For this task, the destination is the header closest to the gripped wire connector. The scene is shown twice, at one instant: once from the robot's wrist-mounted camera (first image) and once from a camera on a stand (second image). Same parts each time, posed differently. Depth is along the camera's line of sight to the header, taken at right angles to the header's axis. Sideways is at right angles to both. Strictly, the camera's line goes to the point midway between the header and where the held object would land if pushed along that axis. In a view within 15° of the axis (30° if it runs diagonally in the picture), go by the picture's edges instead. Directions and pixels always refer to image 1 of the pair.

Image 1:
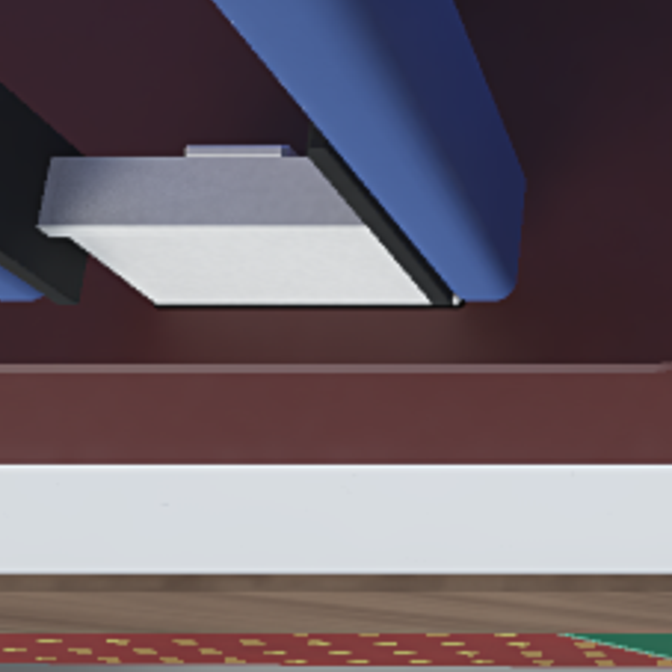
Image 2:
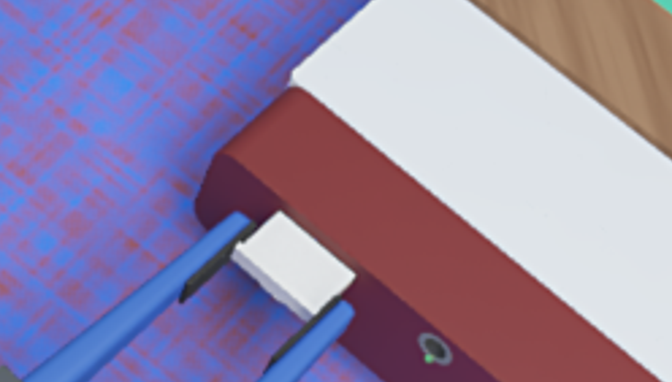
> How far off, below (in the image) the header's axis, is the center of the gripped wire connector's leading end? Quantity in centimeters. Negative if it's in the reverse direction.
0.0

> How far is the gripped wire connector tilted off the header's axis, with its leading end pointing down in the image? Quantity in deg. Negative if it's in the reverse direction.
0

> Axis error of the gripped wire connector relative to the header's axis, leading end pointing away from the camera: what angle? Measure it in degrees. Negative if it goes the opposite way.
0
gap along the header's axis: 0.0 cm

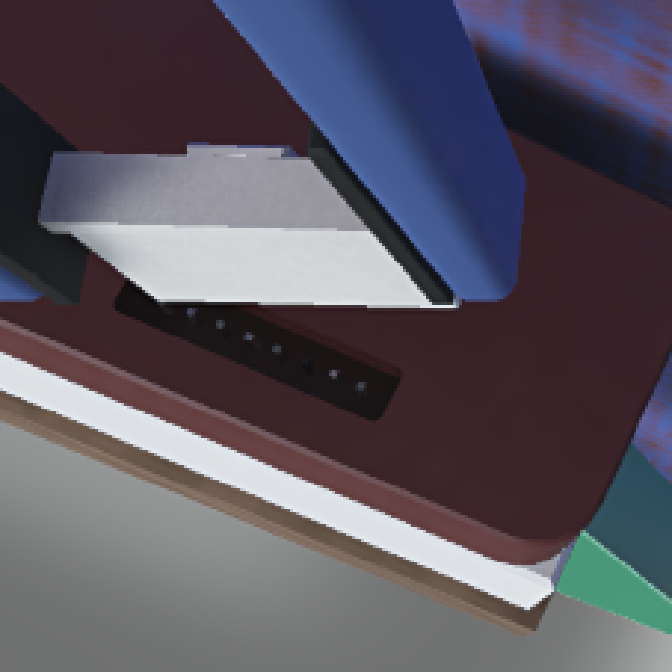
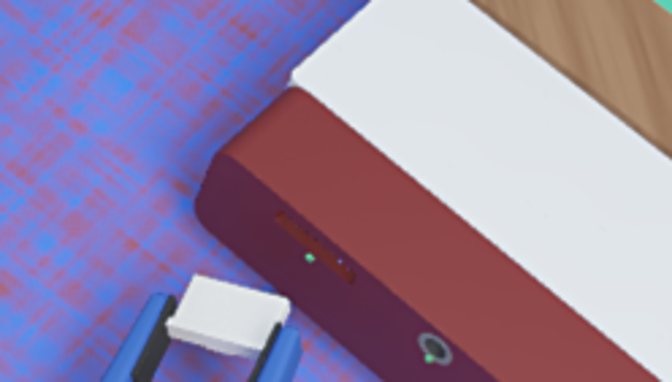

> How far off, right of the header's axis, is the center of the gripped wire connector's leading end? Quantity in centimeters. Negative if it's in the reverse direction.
+0.6

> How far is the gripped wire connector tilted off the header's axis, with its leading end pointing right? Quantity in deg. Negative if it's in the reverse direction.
+17

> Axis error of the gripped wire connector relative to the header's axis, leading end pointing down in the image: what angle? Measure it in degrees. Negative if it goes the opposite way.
+7
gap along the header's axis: 2.3 cm

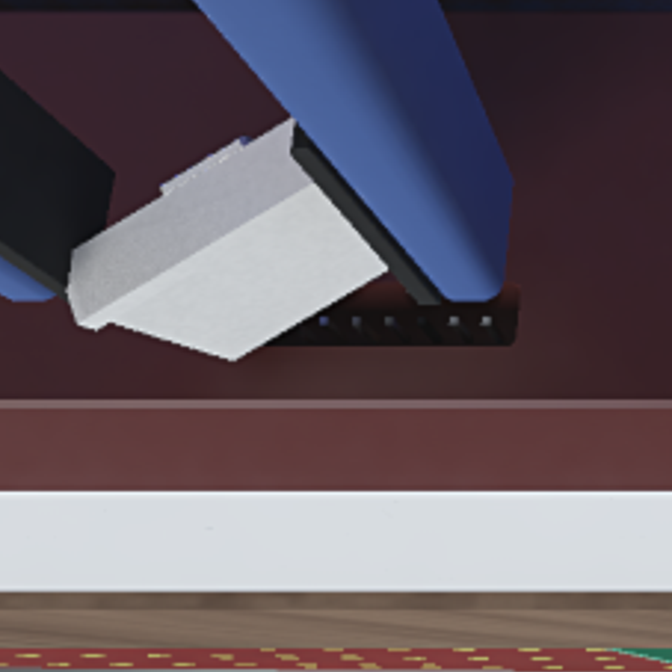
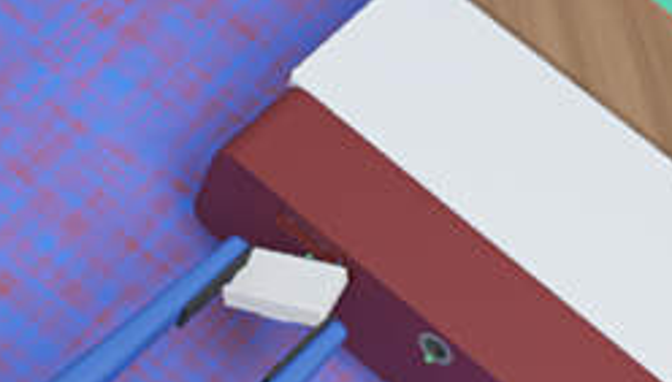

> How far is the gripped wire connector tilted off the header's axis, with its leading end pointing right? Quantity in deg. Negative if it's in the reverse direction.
+14

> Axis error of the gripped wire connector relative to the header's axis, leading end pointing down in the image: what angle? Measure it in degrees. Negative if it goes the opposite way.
-6
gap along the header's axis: 0.6 cm
